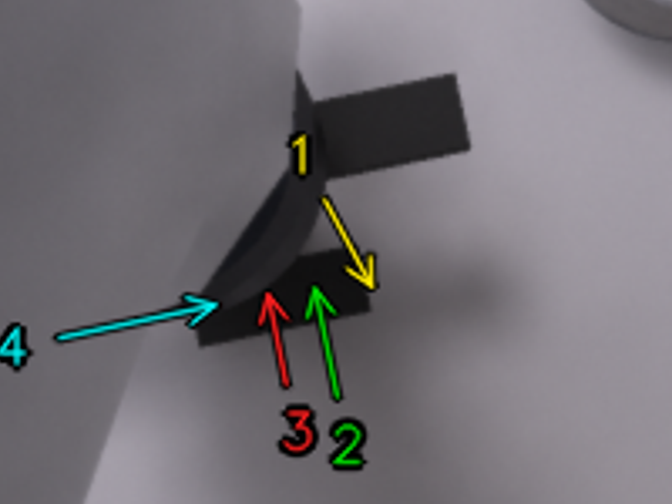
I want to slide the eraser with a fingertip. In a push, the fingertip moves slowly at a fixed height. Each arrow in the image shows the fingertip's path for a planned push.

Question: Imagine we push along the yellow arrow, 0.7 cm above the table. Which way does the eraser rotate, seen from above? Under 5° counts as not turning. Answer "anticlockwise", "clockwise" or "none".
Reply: clockwise
